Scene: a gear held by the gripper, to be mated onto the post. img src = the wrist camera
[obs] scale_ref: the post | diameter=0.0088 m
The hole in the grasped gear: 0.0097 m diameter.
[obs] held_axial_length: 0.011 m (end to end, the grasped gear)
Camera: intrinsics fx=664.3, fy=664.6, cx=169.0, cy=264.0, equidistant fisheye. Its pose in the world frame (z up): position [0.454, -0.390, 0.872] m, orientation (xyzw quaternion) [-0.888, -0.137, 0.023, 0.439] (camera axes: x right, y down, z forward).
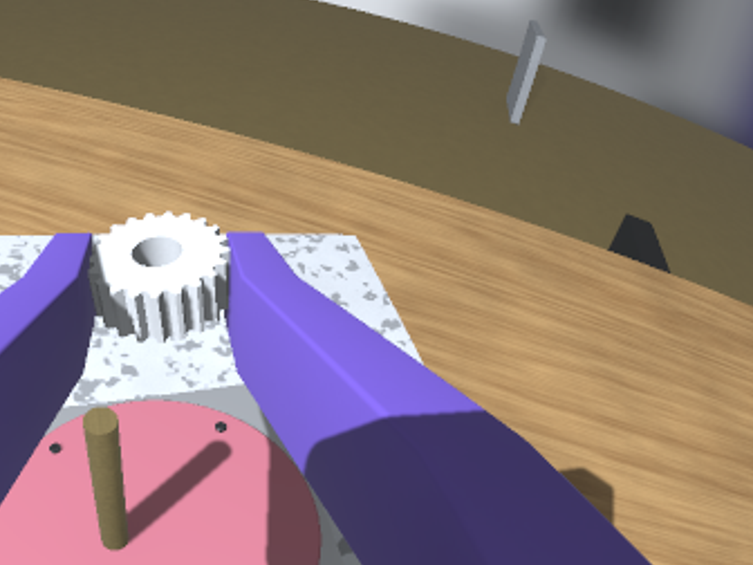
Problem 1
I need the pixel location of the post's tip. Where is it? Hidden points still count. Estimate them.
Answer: [100, 420]
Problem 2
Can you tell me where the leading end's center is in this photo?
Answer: [162, 295]
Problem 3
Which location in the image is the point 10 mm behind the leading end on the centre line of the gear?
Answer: [157, 255]
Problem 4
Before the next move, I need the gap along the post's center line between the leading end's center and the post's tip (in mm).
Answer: 43
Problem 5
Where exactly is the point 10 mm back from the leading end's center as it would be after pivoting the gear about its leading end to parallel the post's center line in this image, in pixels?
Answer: [162, 255]
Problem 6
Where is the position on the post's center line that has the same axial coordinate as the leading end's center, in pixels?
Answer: [86, 290]
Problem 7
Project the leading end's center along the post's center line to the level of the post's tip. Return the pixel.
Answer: [163, 426]
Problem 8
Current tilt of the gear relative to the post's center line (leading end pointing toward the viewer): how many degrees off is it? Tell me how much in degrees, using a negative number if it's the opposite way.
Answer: +2
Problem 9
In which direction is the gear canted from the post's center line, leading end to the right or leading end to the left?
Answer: Right
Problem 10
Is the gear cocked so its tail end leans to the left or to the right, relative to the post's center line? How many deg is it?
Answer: 6 degrees left
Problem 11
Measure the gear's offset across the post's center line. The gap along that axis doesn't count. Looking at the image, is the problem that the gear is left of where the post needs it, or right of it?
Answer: It's right of it.
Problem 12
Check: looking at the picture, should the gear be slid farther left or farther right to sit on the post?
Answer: Farther left
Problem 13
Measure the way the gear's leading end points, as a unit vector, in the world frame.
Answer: [0.18, 0.03, -0.98]
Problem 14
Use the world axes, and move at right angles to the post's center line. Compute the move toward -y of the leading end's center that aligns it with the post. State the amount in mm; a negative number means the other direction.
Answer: +3
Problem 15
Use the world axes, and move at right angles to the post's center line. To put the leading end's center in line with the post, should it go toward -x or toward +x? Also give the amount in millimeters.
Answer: 15 mm -x
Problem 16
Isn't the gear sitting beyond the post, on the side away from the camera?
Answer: No
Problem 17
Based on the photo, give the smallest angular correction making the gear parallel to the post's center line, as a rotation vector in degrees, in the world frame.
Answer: [0, 6, 0]
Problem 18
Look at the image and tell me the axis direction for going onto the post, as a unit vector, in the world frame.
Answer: [0.07, 0.03, -1.00]
